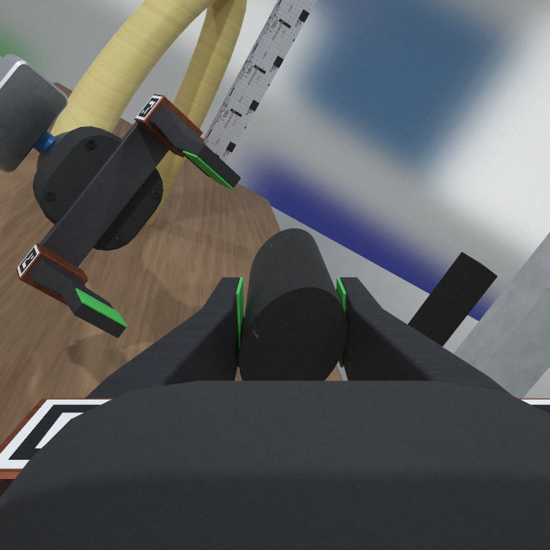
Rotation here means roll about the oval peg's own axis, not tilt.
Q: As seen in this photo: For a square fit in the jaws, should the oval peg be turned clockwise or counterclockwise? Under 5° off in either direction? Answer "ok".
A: Counterclockwise
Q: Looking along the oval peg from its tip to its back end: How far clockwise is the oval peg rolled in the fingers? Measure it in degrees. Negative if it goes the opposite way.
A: -31
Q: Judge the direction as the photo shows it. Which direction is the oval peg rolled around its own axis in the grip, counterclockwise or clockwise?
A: Clockwise
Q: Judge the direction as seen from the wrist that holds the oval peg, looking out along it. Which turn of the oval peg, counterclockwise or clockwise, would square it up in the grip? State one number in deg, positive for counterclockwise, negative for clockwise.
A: 31
